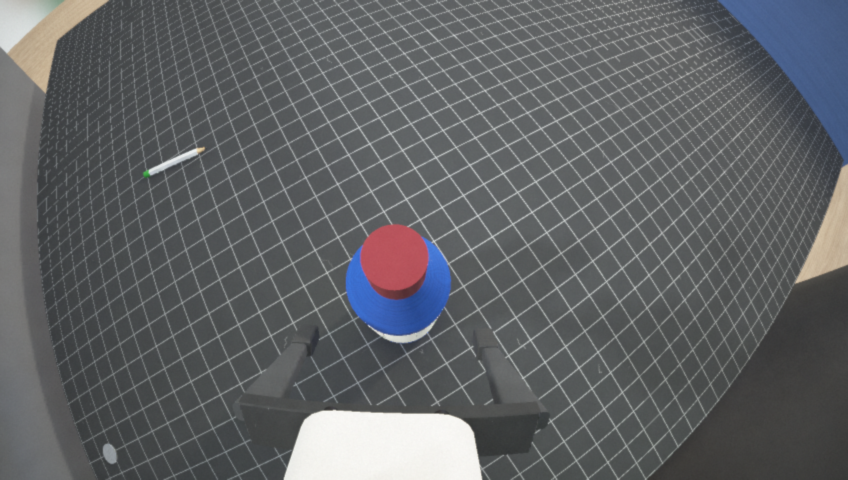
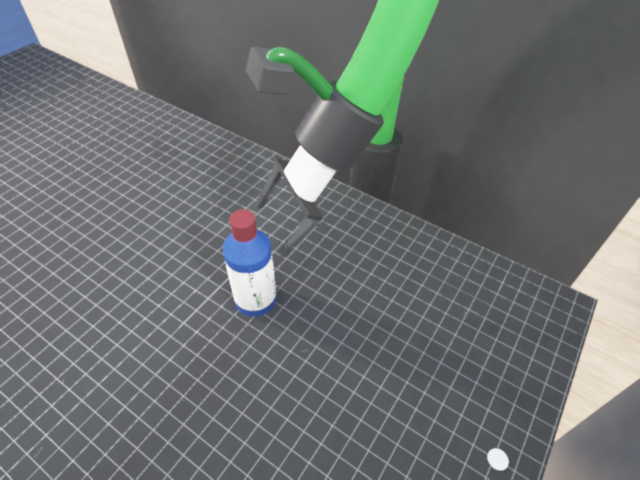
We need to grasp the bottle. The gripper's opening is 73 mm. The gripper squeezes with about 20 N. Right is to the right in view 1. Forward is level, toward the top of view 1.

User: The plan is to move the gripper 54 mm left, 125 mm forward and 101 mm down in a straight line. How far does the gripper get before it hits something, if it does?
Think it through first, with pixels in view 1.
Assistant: Path of the gripper's tip: (395, 335) to (338, 188)
Height above the table: 130 mm to 29 mm
After 31 mm, a finger hits the bottle at (448, 295).
Answer: About 31 mm
